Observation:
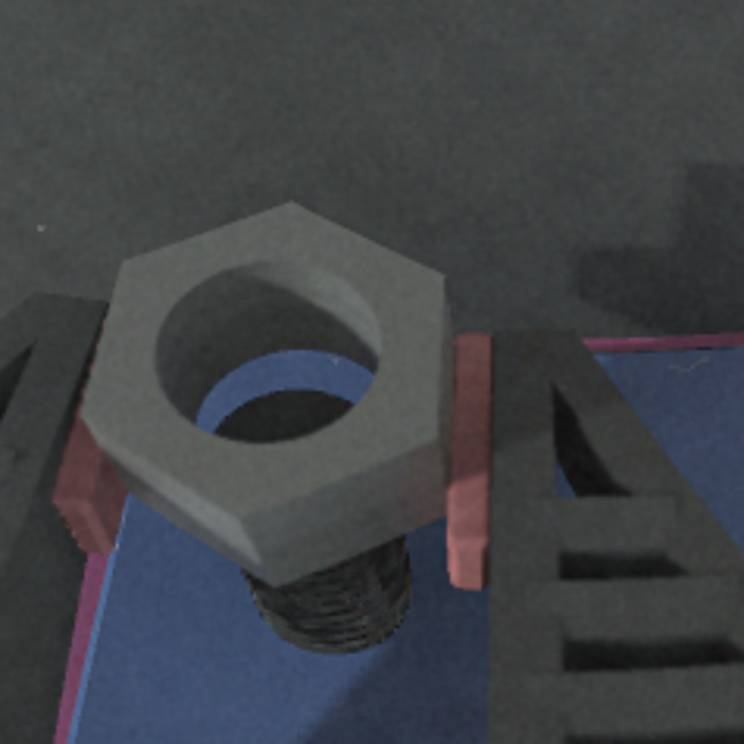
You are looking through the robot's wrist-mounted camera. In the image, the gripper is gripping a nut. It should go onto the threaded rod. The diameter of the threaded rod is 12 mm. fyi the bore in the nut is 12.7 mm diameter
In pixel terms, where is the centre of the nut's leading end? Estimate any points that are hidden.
(296, 432)
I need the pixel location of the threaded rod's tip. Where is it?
(296, 459)
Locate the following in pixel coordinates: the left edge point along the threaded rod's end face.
(205, 475)
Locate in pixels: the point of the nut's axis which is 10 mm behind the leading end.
(267, 350)
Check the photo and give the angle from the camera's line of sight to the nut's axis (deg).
30.0°
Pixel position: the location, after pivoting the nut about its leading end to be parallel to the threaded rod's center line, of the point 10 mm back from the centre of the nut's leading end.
(274, 345)
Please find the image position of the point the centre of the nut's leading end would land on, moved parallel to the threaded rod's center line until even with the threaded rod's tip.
(300, 447)
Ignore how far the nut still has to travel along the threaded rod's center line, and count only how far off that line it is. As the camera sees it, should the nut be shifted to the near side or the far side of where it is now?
the near side
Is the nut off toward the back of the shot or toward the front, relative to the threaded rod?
Toward the back
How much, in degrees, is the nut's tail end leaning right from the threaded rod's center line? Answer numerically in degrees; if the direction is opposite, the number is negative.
-2.8
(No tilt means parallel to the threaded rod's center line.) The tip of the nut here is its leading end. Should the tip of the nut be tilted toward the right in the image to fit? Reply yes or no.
no
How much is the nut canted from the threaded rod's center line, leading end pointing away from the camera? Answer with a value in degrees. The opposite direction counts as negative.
1.1
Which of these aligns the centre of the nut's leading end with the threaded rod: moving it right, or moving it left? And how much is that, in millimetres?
0 mm
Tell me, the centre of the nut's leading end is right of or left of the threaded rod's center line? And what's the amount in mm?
0 mm
